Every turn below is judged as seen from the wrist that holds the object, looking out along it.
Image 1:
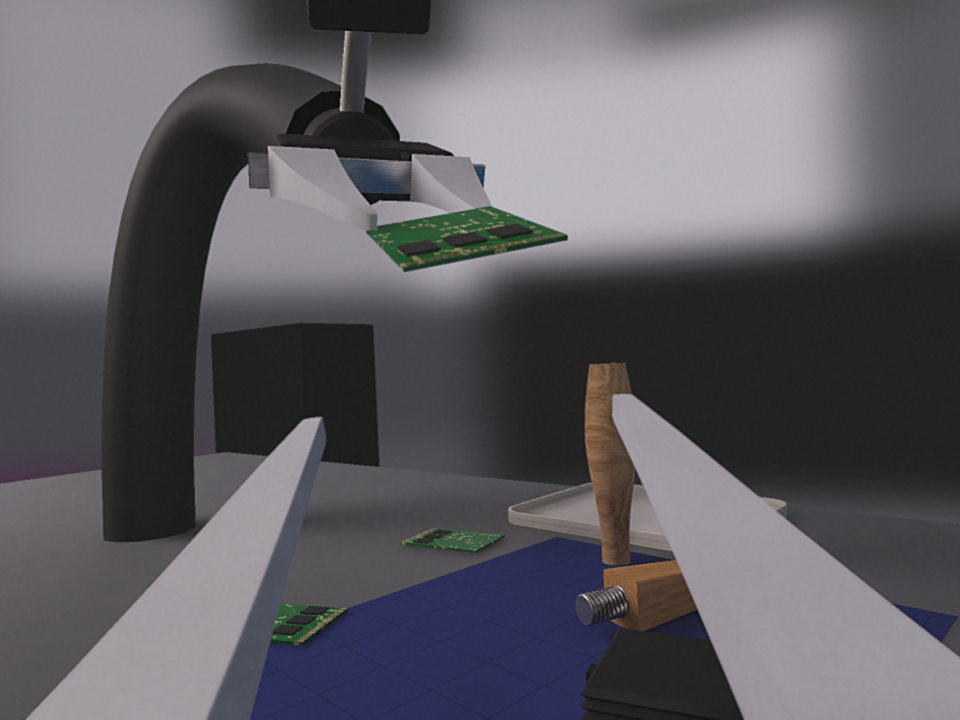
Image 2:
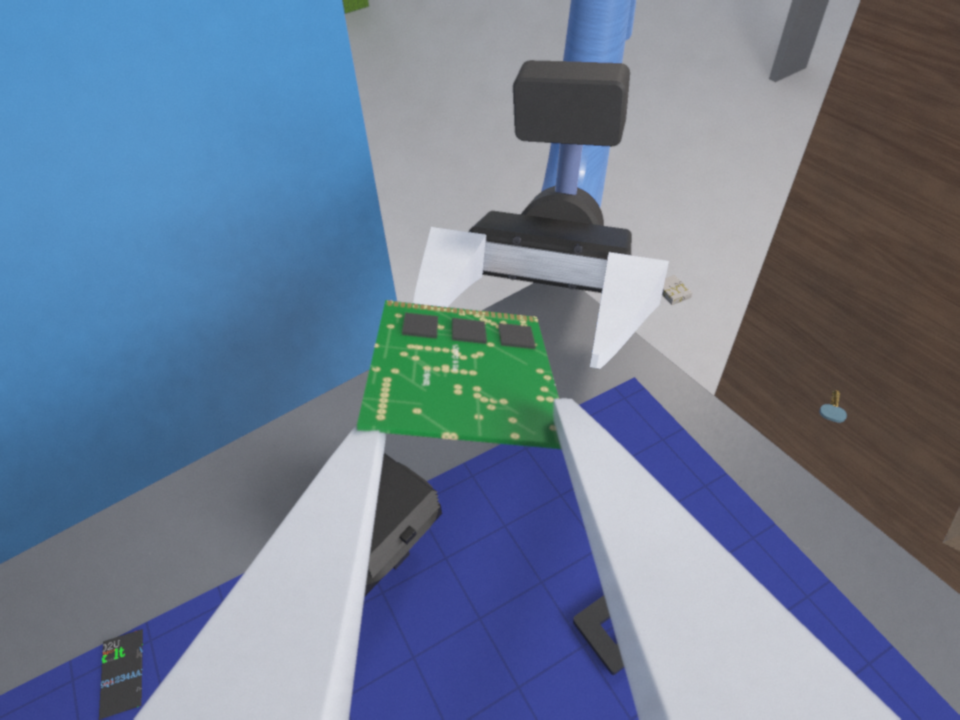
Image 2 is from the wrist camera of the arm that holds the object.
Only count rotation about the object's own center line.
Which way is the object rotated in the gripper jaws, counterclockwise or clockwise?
clockwise
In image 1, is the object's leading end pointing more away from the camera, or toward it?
toward
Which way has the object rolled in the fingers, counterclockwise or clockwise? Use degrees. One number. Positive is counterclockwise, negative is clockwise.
-11
